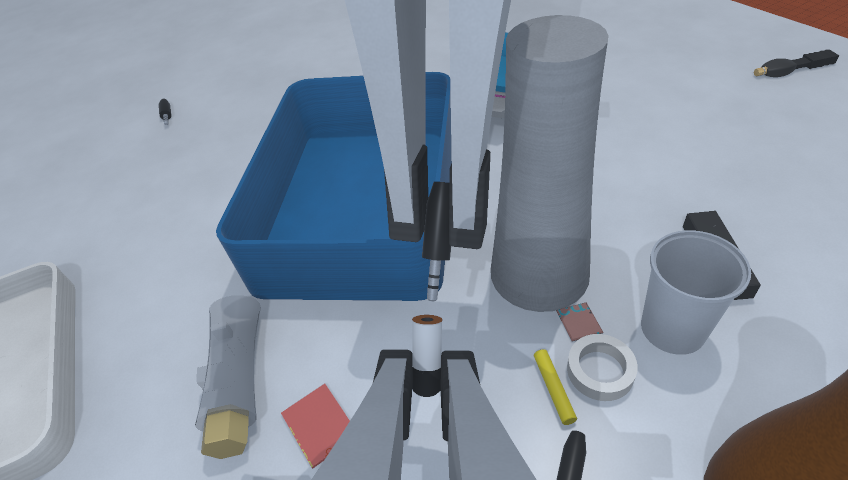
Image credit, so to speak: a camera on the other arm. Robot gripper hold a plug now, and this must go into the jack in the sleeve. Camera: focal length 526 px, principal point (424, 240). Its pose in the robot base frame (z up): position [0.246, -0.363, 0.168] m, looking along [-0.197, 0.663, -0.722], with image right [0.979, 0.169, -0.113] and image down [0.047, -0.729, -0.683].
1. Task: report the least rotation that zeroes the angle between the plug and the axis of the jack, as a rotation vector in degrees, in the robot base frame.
[5, -3, 2]

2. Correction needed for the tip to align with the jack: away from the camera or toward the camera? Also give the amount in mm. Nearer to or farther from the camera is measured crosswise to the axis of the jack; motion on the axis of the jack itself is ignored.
Toward, 10 mm

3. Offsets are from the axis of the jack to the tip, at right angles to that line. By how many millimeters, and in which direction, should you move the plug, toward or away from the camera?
10 mm toward the camera

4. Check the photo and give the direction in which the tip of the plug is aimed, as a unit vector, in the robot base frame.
[-0.06, -0.67, -0.74]

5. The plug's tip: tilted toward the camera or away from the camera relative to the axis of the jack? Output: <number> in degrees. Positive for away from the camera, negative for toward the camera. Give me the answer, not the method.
-4

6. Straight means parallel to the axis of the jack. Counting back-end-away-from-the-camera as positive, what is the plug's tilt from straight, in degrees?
4 degrees

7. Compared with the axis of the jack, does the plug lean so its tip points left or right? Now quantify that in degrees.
Left, 4°

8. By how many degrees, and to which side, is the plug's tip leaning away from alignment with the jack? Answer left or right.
4 degrees, left

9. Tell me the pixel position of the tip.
(431, 300)

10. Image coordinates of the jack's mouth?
(427, 319)

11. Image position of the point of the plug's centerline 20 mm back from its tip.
(437, 240)

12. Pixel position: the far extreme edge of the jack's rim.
(427, 317)

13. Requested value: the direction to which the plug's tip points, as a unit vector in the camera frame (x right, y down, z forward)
[-0.09, 0.99, 0.10]

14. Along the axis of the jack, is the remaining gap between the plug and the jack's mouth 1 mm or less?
No

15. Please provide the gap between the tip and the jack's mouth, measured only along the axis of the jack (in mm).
3 mm

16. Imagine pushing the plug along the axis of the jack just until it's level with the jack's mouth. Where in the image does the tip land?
(431, 309)
